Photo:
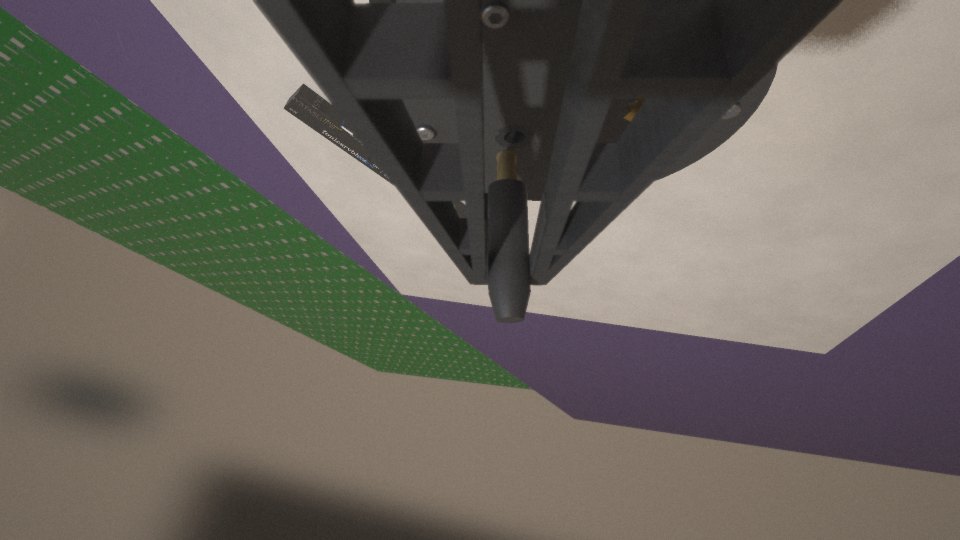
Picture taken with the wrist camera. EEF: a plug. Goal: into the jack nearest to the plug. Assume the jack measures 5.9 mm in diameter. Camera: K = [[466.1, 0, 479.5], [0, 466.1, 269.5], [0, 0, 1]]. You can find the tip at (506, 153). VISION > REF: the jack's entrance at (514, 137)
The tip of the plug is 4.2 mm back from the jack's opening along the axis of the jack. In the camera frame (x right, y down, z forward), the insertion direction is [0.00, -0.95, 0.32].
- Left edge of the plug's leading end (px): (499, 153)
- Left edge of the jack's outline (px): (504, 137)
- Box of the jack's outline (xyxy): [504, 130, 525, 143]
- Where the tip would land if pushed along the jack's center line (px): (506, 140)
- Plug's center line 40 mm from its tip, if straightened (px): (509, 292)
